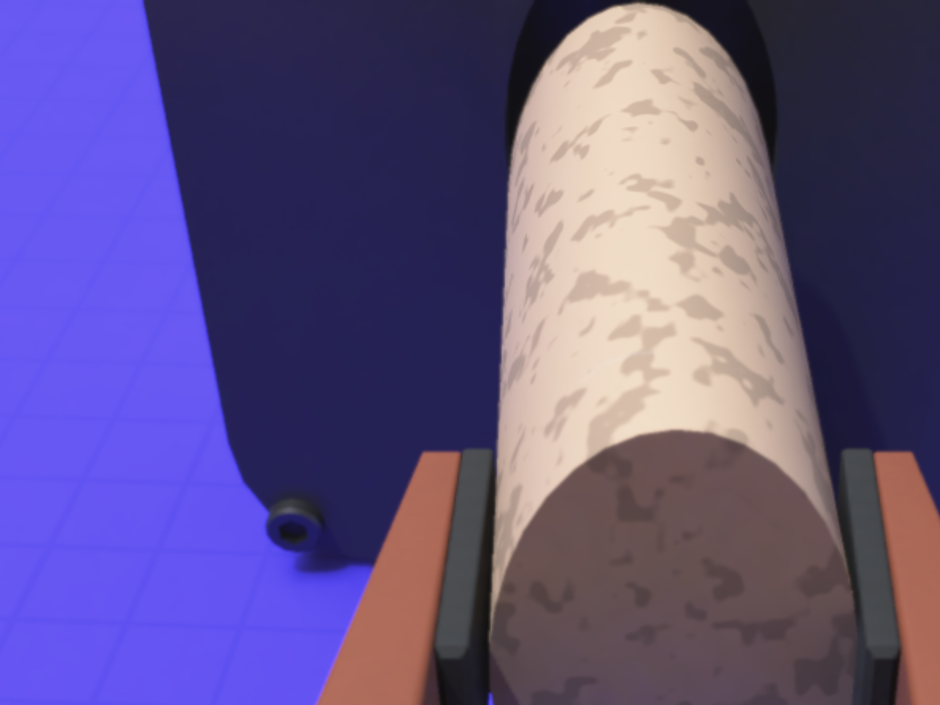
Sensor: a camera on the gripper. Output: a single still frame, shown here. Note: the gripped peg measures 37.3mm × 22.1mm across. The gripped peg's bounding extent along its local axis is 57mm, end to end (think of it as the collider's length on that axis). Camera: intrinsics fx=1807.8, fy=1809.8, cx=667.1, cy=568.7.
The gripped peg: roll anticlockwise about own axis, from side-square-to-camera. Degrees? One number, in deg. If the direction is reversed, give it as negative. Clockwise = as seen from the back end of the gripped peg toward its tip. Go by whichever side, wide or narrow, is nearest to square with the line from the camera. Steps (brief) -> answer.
Across its tip, its midline runs from (510, 221) to (769, 214)
Square to the camera, that would run from (510, 227) to (770, 208)
So it's rolled about 3° clockwise
Answer: -3

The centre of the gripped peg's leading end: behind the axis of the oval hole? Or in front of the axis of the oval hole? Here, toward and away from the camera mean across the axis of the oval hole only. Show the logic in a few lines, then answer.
Tip at (640, 218), oval hole at (641, 147)
Gap along the axis ≈ 10.2 mm
Pushed straight in, it lands at (641, 161)
Its miss has a component of 14.0 px away from the viewer
Scale that way ≈ 10.36 px/mm
Offset = 14.0 / 10.36 = 1.4 mm
Answer: behind

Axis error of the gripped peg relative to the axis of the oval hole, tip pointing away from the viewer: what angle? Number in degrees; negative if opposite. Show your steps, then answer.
If it were straight, the gripped peg would be seen about 29° from end-on
It's seen about 29° from end-on
Its back end leans 29 - 29 = 0°
Answer: 0

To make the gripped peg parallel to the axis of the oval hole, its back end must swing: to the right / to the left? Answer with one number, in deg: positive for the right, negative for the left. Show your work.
Tip at (640, 218)
50 mm back along its center line: (668, 609)
If it were straight, that would be at (631, 611)
The difference has a component of 37.6 px to the right
At about 15.88 px/mm, that's 37.6 / 15.88 = 2.4 mm
Its back end leans asin(2.4 / 50) = 3° that way, so its tip points to the left
Answer: -3

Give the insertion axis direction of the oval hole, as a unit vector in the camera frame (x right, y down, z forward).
[0.00, -0.64, 0.77]

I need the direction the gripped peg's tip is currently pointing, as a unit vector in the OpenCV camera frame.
[-0.05, -0.64, 0.77]

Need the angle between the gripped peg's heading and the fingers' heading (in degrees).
3 degrees

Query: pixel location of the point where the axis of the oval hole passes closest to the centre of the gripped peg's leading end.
(640, 203)
